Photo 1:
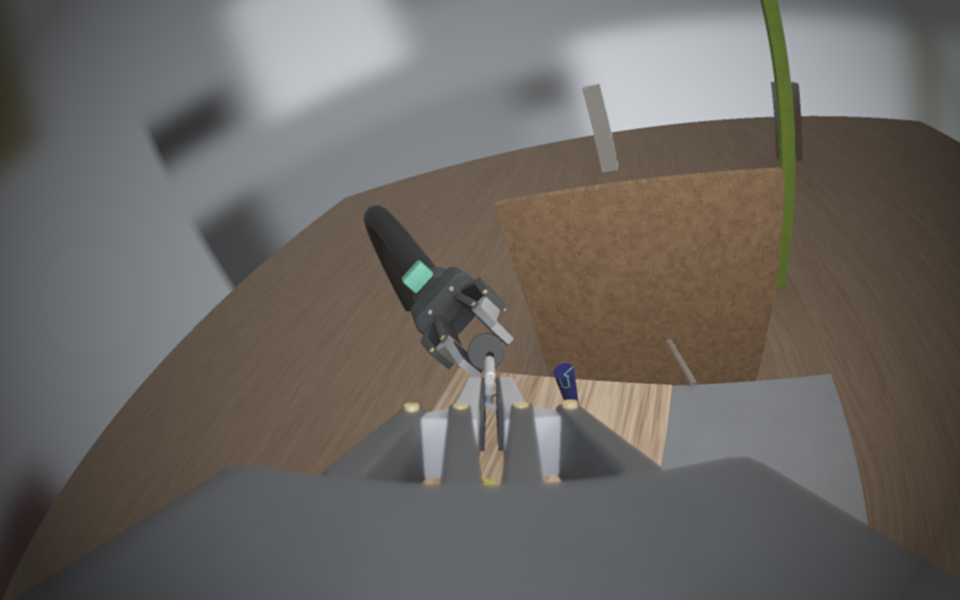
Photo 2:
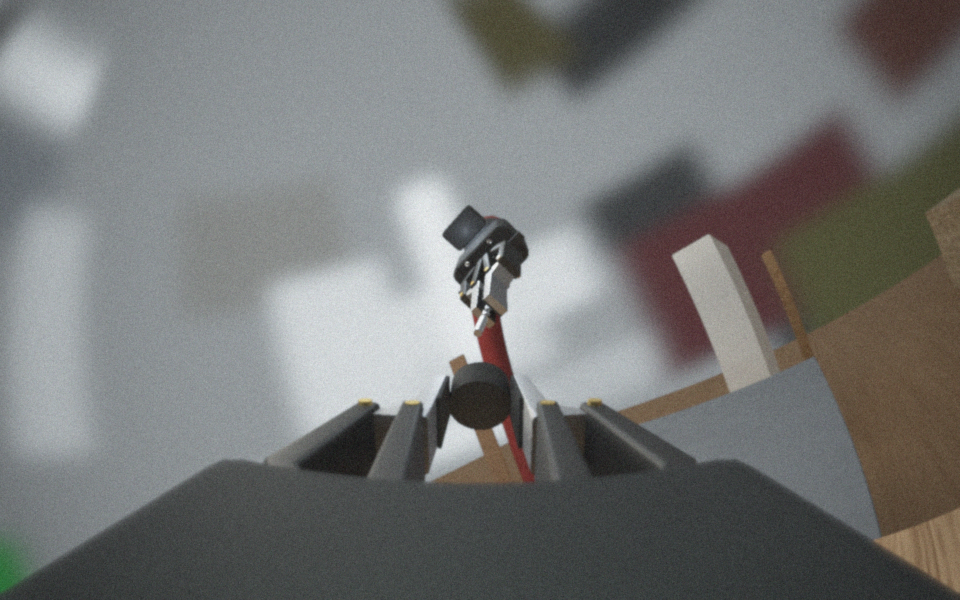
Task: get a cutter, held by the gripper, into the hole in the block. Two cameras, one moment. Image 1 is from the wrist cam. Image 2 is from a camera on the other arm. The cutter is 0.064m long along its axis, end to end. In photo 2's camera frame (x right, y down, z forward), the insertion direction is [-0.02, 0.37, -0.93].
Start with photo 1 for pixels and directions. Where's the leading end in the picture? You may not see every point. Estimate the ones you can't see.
[489, 360]
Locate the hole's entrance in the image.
[490, 355]
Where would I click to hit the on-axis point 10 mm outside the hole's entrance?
[490, 356]
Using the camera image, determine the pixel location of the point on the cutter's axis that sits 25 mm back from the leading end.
[489, 375]
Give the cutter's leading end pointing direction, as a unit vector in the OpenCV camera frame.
[0.02, -0.15, 0.99]
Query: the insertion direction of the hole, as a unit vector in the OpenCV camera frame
[0.02, 0.02, 1.00]
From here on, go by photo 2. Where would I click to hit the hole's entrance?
[478, 390]
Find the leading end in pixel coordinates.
[477, 333]
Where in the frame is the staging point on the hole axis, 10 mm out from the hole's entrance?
[479, 379]
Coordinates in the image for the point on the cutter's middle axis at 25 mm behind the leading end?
[482, 321]
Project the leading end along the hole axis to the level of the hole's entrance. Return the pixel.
[473, 385]
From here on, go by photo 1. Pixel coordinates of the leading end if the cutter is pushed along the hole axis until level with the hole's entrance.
[489, 349]
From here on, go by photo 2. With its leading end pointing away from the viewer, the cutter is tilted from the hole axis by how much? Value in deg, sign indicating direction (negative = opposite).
-6.6
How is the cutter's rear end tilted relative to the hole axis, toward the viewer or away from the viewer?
away
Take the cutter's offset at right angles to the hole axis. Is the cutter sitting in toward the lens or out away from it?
in
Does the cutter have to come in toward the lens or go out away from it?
out
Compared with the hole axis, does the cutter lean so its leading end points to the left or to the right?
left
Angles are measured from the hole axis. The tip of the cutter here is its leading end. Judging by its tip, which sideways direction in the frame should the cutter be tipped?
Right
